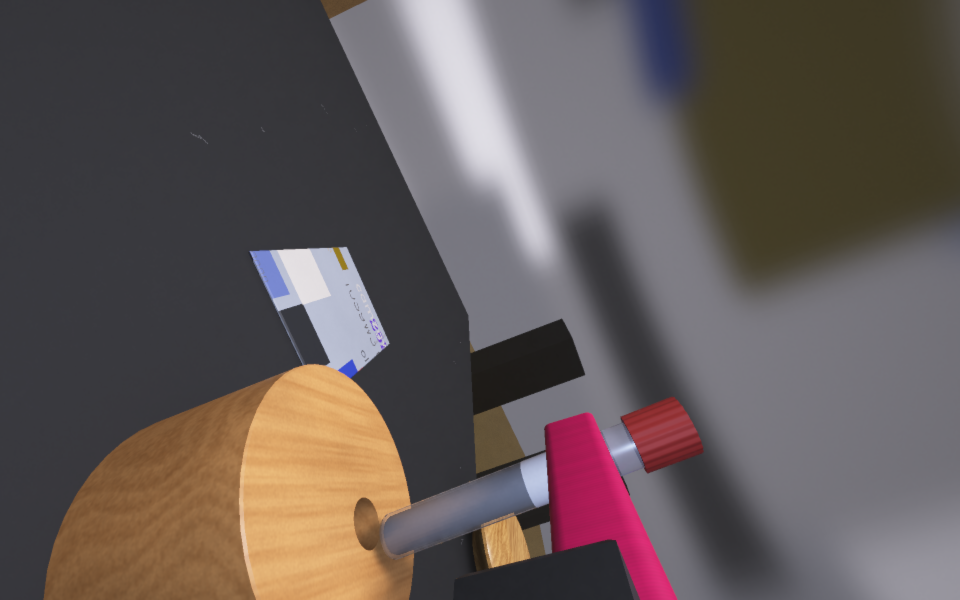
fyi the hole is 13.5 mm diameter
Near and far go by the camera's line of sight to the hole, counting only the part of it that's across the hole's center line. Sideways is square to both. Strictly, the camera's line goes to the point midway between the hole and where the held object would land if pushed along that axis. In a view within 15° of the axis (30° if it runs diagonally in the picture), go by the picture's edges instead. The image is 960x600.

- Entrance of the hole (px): [367, 523]
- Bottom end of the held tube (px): [389, 537]
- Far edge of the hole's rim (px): [378, 519]
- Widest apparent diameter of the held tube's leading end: 42 px
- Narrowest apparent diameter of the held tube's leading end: 19 px
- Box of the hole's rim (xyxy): [353, 497, 379, 550]
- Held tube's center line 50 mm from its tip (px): [553, 474]
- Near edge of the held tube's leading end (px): [380, 540]
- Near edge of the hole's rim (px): [354, 526]
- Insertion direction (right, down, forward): [-0.93, 0.36, 0.11]
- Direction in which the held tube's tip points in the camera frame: [-0.91, 0.40, 0.12]
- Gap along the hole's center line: 3 mm
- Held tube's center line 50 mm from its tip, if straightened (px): [557, 481]
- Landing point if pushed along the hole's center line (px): [379, 540]

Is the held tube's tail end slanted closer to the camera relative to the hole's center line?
Yes

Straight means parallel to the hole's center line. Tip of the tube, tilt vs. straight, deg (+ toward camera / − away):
-2°

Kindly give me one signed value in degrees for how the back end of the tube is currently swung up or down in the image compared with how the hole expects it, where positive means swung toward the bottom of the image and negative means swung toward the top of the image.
-2°

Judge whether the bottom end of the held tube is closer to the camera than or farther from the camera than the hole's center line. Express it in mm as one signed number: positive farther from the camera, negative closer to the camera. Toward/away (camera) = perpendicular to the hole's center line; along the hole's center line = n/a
5

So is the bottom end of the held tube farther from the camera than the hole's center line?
Yes
